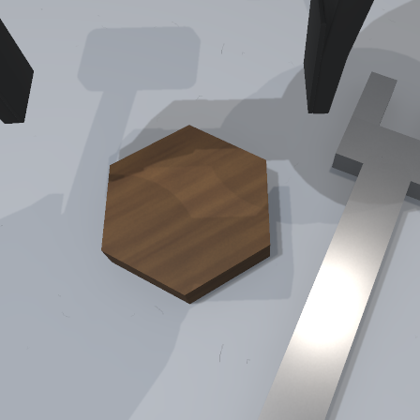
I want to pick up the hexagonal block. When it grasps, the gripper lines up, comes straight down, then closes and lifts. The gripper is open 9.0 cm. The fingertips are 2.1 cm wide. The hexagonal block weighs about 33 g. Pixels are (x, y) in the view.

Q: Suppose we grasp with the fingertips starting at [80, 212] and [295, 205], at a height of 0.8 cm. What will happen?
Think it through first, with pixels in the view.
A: Way in: clear.
The fingers overlap it by 0.6 cm from their tips.
Width at the pads: 6.5 cm
Once gripped, the pads press on it head-on.
Weight: about 33 g
Center of mass: [189, 210], 0.1 cm horizontally from the middle of where it's gripped
The pads can hold that.
Answer: It's held firmly, and lifts cleanly.
